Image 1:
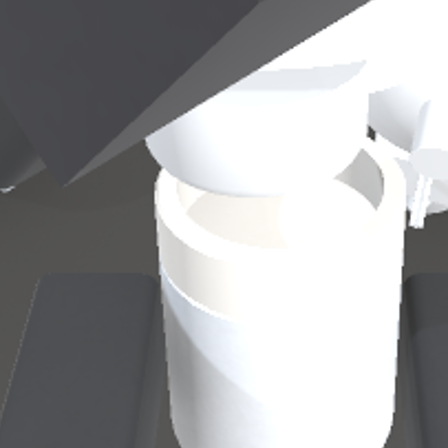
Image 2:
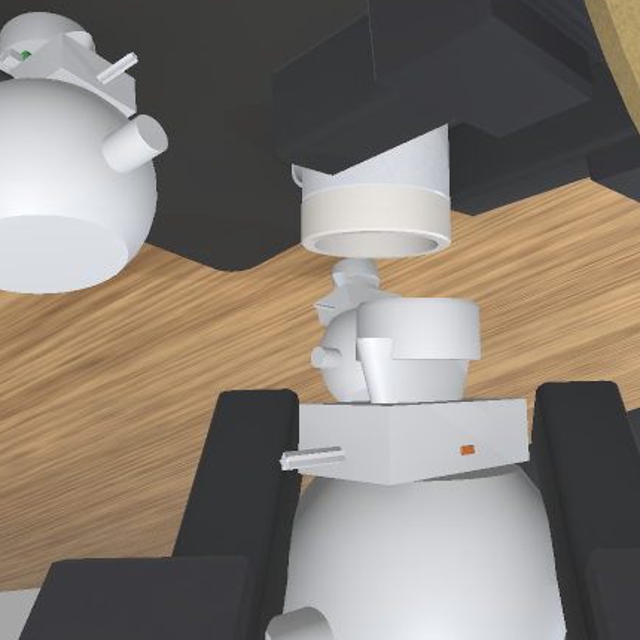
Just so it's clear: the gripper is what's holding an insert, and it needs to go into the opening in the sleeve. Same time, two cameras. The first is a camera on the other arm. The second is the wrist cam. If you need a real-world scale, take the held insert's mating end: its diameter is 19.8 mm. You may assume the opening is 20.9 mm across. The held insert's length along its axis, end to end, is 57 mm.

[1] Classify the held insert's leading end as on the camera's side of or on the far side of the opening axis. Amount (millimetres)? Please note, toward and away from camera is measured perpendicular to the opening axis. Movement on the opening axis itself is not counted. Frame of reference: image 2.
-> 3 mm to the camera's side
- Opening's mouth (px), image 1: x=280, y=181
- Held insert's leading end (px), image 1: x=256, y=133
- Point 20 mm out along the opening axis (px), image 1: x=279, y=0
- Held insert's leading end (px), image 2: x=417, y=304
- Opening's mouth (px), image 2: x=376, y=245
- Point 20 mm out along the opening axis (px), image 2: x=376, y=366
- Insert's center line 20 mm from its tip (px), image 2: x=419, y=432
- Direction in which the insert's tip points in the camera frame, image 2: [-0.01, -0.98, 0.20]
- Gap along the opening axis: 10 mm
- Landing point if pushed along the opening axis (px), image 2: x=416, y=241
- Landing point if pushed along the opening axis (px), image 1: x=258, y=226
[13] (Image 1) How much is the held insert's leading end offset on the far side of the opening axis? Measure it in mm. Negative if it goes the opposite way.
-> -7
